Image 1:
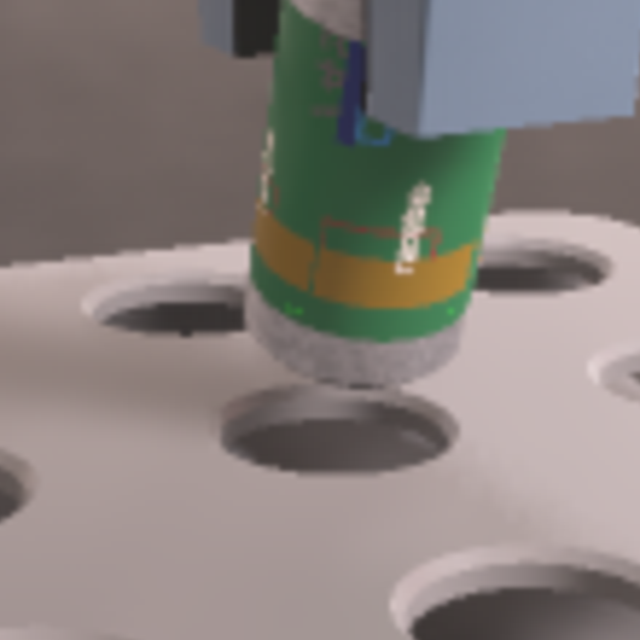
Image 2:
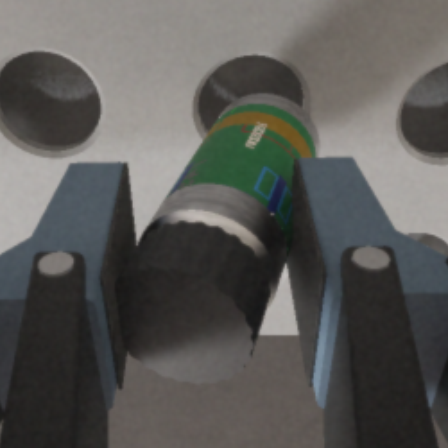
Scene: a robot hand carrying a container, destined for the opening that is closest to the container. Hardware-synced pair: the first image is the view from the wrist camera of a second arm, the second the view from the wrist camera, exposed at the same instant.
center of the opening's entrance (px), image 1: [333, 426]
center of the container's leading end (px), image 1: [350, 335]
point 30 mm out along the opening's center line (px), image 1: [338, 162]
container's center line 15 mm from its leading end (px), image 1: [369, 220]
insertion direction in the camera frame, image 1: [0.00, 0.93, 0.37]
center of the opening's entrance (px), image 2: [251, 109]
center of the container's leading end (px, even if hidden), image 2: [267, 141]
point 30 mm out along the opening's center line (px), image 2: [261, 174]
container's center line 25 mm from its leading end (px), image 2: [240, 197]
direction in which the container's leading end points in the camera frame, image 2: [0.30, -0.58, 0.76]
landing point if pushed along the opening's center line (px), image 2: [264, 123]
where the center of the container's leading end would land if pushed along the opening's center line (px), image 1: [349, 412]

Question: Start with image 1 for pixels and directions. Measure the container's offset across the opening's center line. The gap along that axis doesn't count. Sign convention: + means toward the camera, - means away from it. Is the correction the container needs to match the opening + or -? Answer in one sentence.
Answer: The correction is +.

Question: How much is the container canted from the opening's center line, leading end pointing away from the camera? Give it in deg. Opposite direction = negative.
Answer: 16

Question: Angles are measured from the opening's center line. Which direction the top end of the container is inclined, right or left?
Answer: It is inclined to the right.

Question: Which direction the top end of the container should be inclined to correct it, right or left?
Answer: It should be inclined to the left.
